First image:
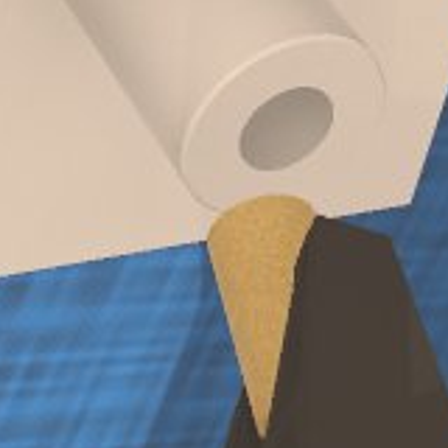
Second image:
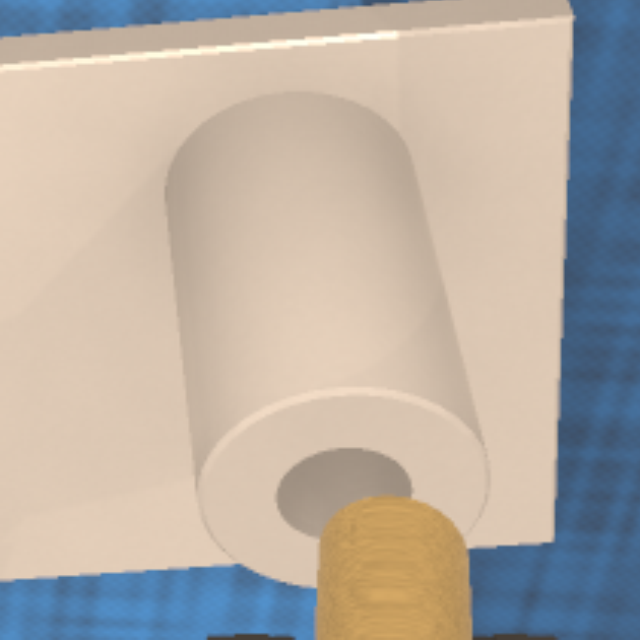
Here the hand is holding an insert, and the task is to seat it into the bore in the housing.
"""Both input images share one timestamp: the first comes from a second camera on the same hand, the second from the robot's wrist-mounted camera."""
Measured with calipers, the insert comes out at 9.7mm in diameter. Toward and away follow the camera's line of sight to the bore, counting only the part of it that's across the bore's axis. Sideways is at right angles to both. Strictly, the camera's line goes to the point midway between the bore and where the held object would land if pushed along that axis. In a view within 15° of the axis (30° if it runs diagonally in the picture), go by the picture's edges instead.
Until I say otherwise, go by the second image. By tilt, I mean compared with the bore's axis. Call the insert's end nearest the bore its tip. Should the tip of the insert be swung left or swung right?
It should be swung left.

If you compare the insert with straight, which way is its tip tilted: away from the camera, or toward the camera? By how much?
Away from the camera, 12 degrees

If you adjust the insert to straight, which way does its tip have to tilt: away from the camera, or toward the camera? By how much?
Toward the camera, 12 degrees

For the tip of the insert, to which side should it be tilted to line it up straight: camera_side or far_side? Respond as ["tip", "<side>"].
["tip", "camera_side"]

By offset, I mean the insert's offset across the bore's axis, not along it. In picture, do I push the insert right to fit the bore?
No

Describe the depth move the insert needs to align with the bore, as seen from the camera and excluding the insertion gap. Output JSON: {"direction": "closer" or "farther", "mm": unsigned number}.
{"direction": "farther", "mm": 10.0}

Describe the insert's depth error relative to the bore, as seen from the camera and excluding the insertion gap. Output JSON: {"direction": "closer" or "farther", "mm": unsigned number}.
{"direction": "closer", "mm": 10.0}
